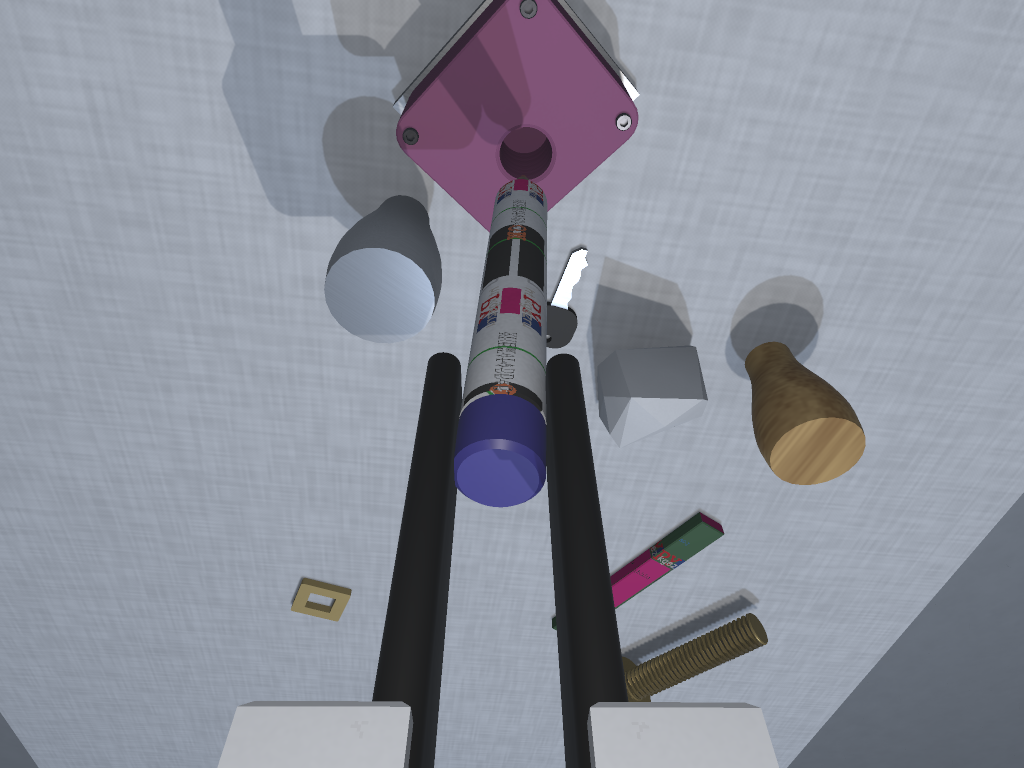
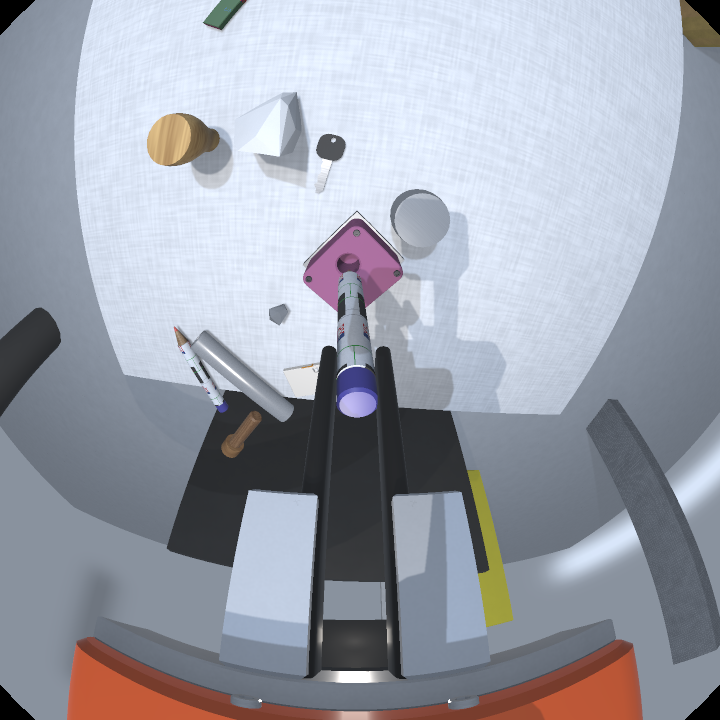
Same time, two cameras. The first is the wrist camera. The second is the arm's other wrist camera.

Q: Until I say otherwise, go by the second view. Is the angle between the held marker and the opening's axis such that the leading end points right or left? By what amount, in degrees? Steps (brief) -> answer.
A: Leading end at (349, 270)
50 mm back along its center line: (351, 304)
If it were straight, that would be at (346, 304)
The difference has a component of 4.7 px right
At about 1.93 px/mm, that's 4.7 / 1.93 = 2.4 mm
Its tail end leans asin(2.4 / 50) = 3° that way, so its leading end points left
Answer: left, 3°

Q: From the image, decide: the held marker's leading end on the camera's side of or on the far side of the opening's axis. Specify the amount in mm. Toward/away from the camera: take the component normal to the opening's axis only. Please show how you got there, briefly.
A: The second view: leading end at (349, 270), opening at (348, 265)
The first view: leading end at (523, 177), opening at (526, 155)
Let g be the gap along the axis, d the offset away from the second view's camera, and s the offset to the right in the second view
s ≈ 0.9 mm
In the second view it looks 3.6 mm out along the axis: 0.33 g + 0.94 d - 0.01 s = 3.6
In the first view it looks 5.9 mm out along the axis: 0.32 g - 0.93 d - 0.16 s = 5.9
Solving: g = 14.9 mm, d = -1.4 mm
Answer: camera's side, 1.4 mm

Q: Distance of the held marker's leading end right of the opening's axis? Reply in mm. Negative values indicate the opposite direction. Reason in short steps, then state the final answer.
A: Leading end at (349, 270), opening at (348, 265)
Gap along the axis ≈ 14.8 mm
Pushed straight in, it lands at (349, 263)
Its miss has a component of 1.3 px right
Scale that way ≈ 1.41 px/mm
Offset = 1.3 / 1.41 = 0.9 mm
Answer: 0.9
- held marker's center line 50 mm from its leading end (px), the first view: (516, 255)
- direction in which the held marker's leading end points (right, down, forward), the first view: [0.04, -0.61, 0.79]
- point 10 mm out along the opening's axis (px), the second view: (347, 269)
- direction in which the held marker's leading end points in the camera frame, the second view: [-0.05, -0.61, 0.79]
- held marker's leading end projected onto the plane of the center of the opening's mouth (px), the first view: (522, 159)

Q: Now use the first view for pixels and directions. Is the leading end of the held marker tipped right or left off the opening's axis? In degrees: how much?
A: right, 3°

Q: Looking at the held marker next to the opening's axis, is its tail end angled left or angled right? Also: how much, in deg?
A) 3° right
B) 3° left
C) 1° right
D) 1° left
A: B
